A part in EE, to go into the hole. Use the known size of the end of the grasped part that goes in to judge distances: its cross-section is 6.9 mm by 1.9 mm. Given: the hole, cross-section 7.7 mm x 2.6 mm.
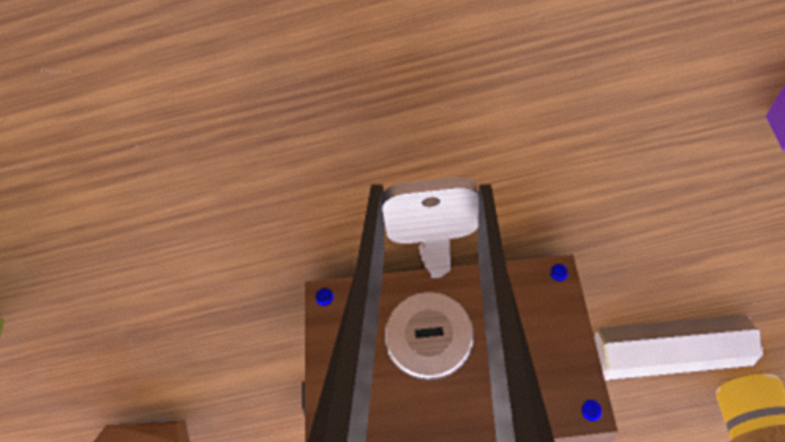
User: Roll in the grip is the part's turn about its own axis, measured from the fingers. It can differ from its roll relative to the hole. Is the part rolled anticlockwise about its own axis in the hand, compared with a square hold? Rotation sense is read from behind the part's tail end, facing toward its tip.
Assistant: Yes

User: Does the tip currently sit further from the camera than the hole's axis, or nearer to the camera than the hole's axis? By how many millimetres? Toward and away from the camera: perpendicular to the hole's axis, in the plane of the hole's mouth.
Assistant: Further, 2.3 mm

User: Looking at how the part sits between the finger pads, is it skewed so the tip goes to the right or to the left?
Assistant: Right

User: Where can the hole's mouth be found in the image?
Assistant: [429, 332]

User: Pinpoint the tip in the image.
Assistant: [435, 274]

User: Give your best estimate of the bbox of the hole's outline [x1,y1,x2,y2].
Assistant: [414, 326, 444, 339]

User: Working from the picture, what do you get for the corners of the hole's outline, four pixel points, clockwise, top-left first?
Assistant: [414, 329], [442, 326], [444, 335], [415, 339]

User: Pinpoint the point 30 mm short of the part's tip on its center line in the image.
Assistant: [431, 209]

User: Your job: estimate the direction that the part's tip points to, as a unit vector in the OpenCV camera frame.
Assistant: [0.04, 0.65, 0.76]

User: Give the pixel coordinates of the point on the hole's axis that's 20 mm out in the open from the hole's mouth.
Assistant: [428, 299]

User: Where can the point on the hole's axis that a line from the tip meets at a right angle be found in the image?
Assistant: [427, 283]

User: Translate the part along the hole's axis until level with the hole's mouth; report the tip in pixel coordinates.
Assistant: [436, 324]

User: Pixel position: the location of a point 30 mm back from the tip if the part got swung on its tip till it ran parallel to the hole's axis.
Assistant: [435, 208]
